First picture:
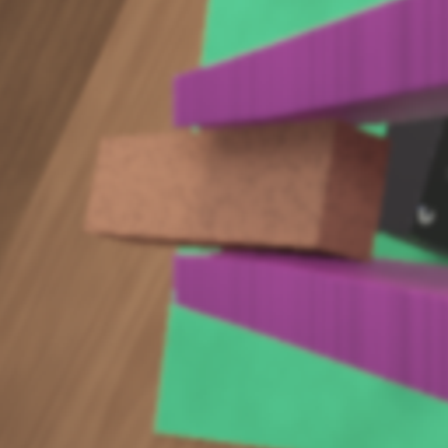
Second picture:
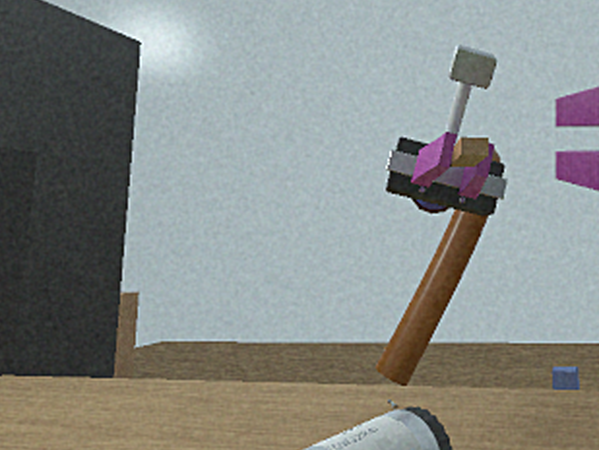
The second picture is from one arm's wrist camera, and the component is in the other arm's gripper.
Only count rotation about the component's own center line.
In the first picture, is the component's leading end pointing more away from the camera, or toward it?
Away
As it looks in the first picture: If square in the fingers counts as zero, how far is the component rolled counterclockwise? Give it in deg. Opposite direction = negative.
-13
